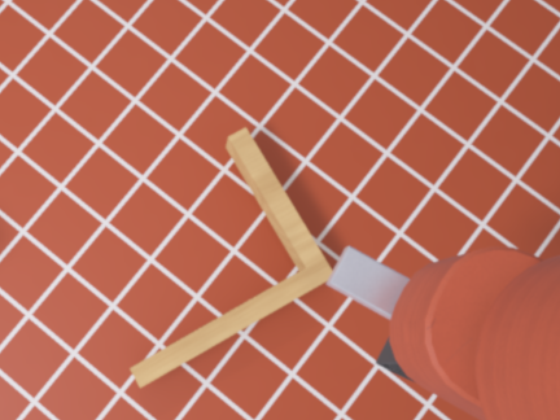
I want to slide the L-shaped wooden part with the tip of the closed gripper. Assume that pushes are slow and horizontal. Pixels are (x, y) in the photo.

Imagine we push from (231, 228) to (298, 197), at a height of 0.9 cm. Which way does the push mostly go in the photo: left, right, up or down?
right

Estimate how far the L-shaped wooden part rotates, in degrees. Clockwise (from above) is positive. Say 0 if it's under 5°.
12
